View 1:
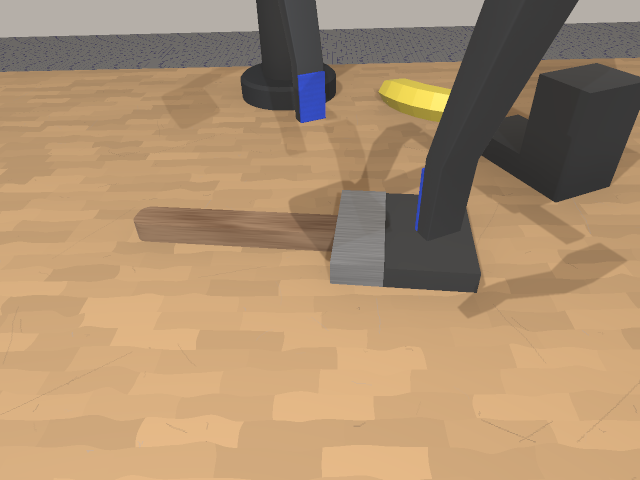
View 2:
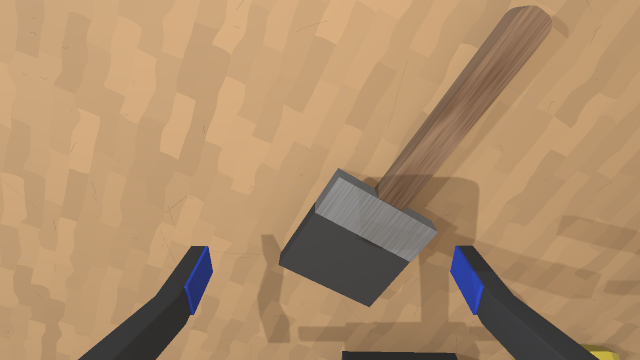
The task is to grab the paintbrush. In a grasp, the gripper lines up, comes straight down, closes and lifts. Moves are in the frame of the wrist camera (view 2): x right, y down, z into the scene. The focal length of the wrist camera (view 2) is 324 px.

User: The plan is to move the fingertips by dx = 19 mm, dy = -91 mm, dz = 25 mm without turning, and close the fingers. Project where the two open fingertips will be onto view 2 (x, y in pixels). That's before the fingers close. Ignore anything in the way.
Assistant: [267, 61] and [470, 60]

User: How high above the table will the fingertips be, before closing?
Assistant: 5 mm

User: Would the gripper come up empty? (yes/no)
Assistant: yes

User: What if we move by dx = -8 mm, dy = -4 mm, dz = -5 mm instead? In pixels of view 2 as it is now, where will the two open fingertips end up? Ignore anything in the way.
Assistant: [186, 251] and [436, 250]

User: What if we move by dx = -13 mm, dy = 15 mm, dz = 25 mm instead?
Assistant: [201, 277] and [405, 276]

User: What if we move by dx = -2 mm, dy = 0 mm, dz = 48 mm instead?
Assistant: [236, 238] and [414, 237]

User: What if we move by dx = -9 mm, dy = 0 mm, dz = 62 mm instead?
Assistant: [230, 234] and [395, 233]
